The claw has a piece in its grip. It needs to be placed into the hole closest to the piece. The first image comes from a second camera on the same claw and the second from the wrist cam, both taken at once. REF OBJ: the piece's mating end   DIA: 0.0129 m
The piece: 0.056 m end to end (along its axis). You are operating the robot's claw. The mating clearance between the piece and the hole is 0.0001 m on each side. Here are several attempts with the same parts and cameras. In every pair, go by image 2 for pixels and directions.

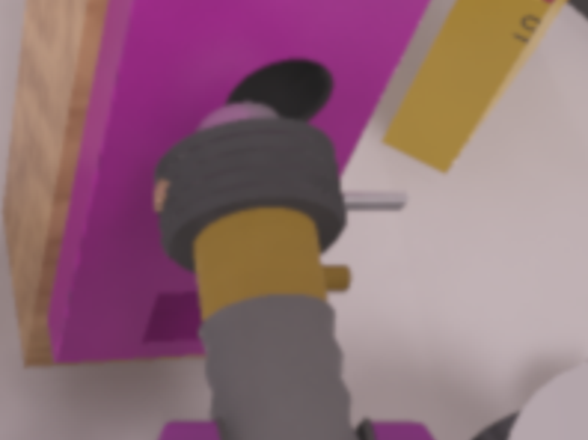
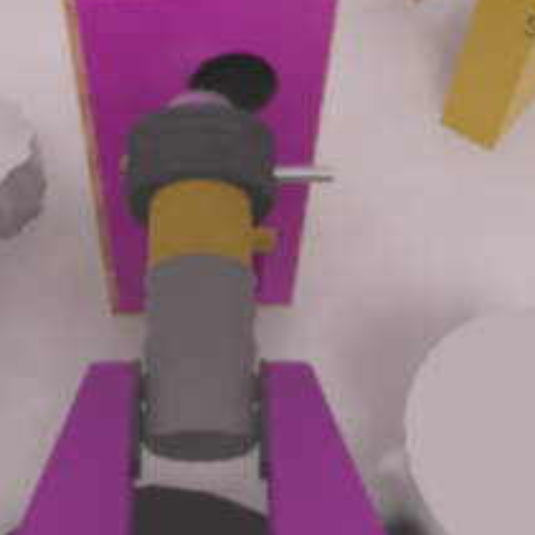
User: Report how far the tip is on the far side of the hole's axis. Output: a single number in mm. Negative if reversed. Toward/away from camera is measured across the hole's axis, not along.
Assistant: 2.4

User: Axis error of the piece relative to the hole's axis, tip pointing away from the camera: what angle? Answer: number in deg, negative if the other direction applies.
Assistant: -6
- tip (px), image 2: (200, 111)
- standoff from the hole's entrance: 2.2 mm

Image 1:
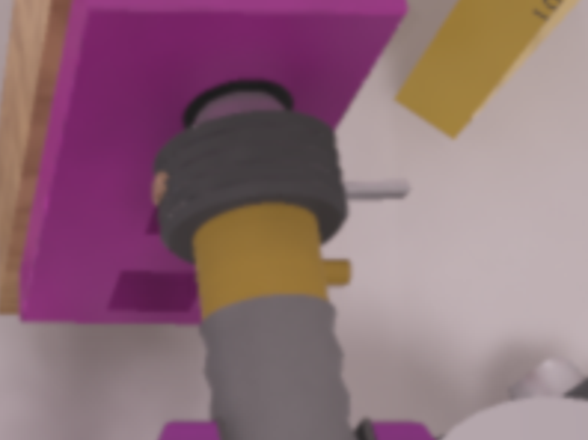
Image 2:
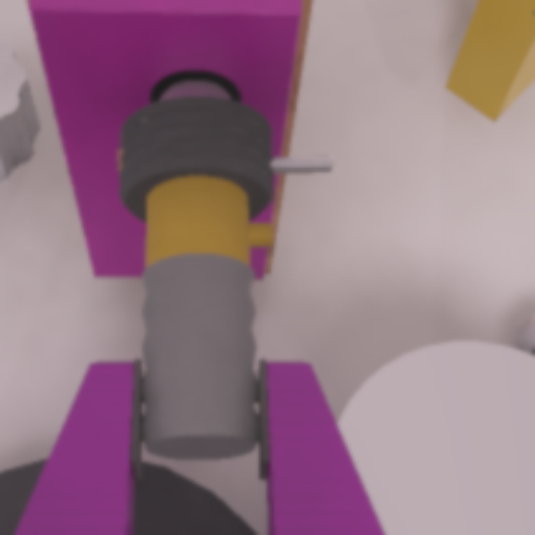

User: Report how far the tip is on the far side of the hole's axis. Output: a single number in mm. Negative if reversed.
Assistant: 0.0

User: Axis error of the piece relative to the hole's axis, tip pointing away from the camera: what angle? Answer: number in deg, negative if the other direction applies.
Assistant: -2
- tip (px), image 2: (195, 101)
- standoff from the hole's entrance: 0.4 mm

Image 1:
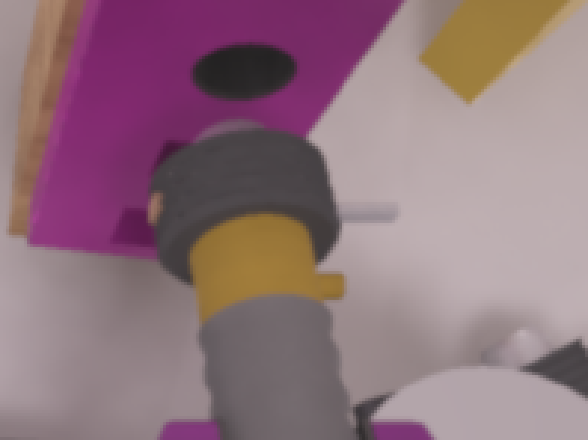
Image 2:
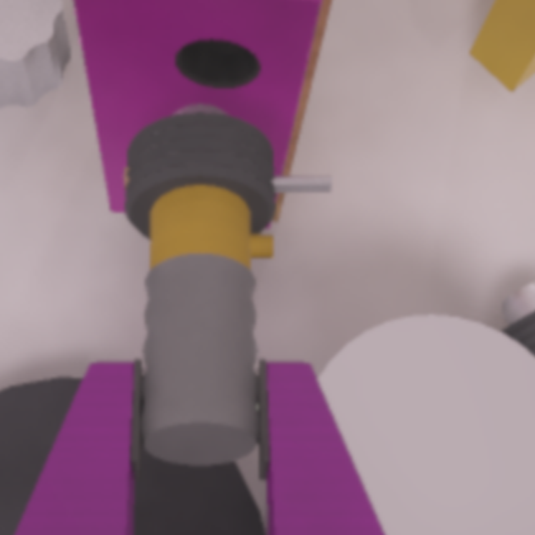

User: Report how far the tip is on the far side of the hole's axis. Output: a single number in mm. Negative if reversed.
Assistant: 0.2

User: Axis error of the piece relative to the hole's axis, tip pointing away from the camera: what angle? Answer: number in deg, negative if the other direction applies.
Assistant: 12
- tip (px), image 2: (200, 127)
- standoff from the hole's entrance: 11.9 mm

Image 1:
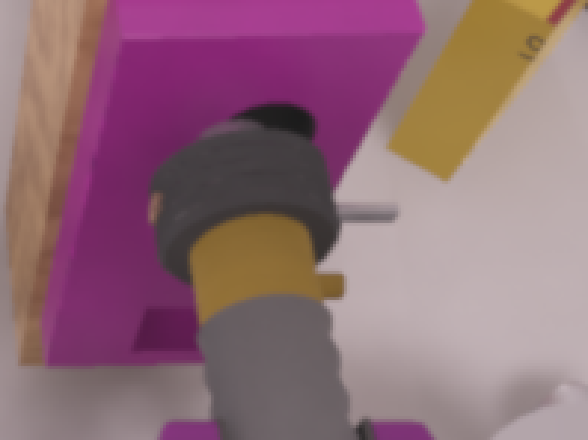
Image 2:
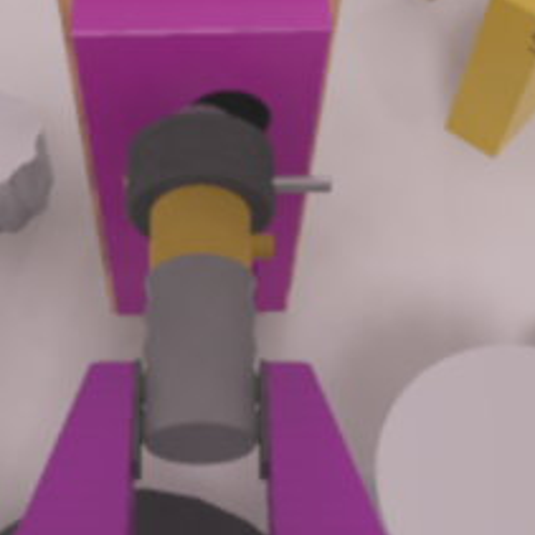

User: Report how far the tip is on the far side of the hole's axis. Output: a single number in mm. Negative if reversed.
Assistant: 0.8

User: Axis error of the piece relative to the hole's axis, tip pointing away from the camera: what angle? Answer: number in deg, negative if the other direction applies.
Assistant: 1
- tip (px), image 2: (200, 127)
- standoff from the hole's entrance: 0.3 mm

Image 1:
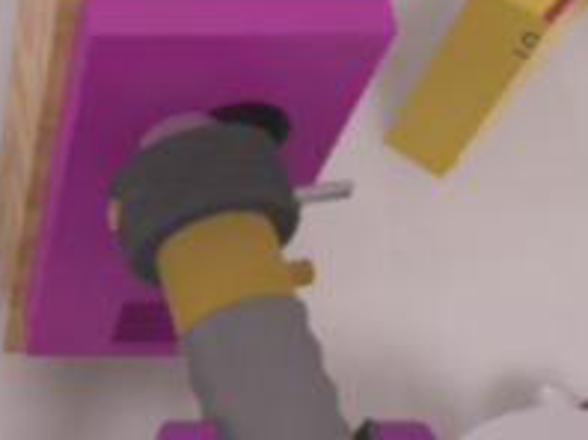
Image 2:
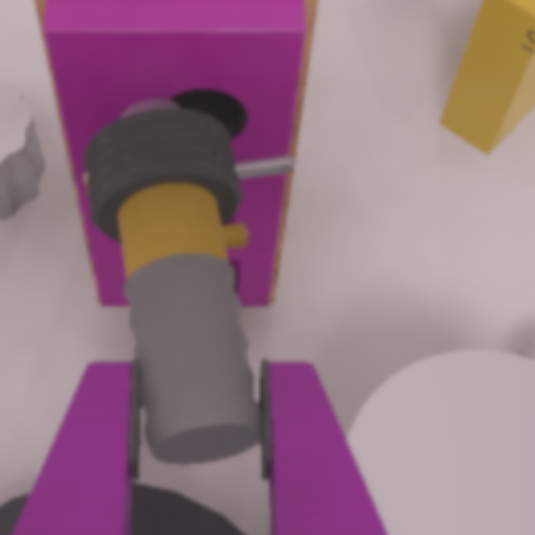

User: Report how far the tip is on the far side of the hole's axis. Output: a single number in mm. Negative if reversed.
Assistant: -0.4
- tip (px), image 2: (152, 121)
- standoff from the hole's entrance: 1.0 mm
